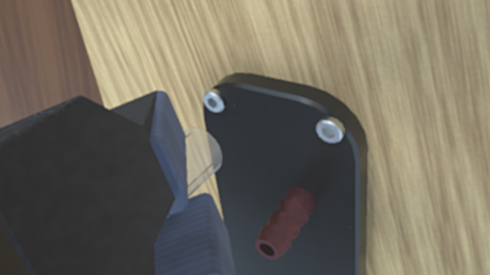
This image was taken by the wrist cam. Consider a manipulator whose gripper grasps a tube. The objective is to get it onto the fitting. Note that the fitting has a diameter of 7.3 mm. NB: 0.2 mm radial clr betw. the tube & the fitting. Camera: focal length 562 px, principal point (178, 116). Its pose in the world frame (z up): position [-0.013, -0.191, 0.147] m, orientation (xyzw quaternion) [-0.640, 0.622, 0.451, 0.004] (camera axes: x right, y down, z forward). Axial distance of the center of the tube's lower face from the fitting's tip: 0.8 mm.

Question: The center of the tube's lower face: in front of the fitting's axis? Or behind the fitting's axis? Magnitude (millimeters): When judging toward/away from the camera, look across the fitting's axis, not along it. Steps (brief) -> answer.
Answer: Leading end at (200, 149), fitting at (266, 249)
Gap along the axis ≈ 0.8 mm
Pushed straight on, it lands at (202, 146)
Its miss has a component of 38.5 px toward the viewer
Scale that way ≈ 2.73 px/mm
Offset = 38.5 / 2.73 = 14.1 mm
Final answer: In front, 14.1 mm

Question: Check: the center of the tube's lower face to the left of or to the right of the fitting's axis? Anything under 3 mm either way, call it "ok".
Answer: Left

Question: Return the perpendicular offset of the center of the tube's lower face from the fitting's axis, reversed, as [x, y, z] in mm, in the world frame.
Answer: [-24.4, -12.1, 0.0]

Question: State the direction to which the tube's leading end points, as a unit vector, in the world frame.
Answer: [-0.14, 0.04, -0.99]

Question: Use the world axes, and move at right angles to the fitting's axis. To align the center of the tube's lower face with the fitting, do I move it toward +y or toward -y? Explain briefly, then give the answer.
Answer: Move to the right ≈ 23.2 mm, along [-0.54, -0.84, 0.00]
Move away from the viewer ≈ 14.1 mm, along [-0.84, 0.54, 0.00]
y: 23.2 × -0.84 + 14.1 × 0.54 = -11.9 mm
Final answer: -y

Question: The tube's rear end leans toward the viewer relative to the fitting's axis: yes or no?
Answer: Yes

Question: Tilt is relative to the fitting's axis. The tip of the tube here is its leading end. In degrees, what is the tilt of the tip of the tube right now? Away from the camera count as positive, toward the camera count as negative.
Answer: +8°

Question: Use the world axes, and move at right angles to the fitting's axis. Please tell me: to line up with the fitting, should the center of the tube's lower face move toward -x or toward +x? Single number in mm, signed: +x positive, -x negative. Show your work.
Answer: Move to the right ≈ 23.2 mm, along [-0.54, -0.84, 0.00]
Move away from the viewer ≈ 14.1 mm, along [-0.84, 0.54, 0.00]
x: 23.2 × -0.54 + 14.1 × -0.84 = -24.4 mm
Final answer: -24.4

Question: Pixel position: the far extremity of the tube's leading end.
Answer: (190, 164)
